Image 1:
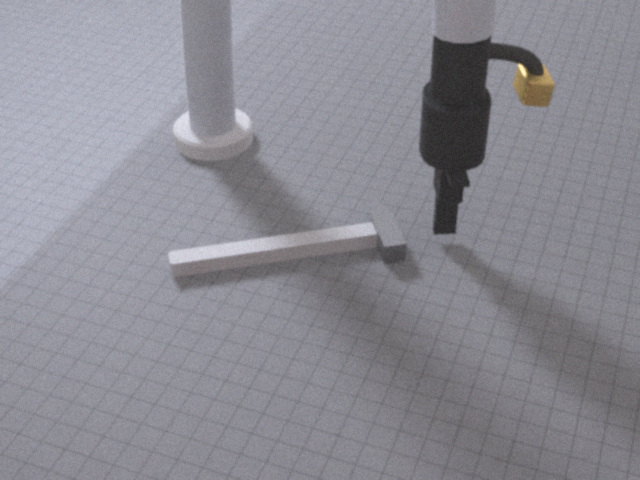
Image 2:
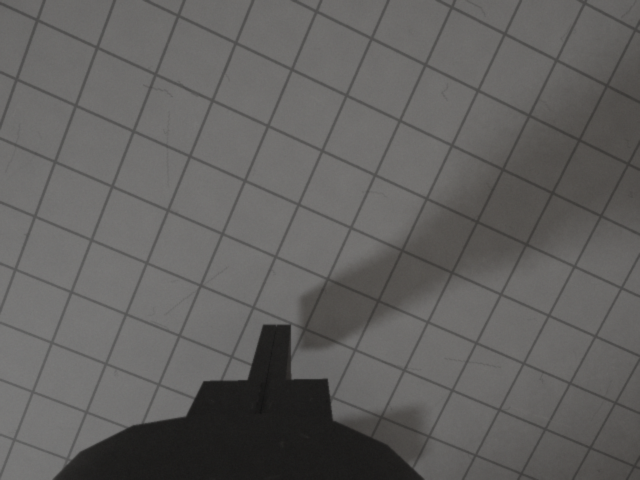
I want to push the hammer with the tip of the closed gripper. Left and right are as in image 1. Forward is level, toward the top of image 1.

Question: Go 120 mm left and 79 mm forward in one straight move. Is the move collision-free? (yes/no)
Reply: no
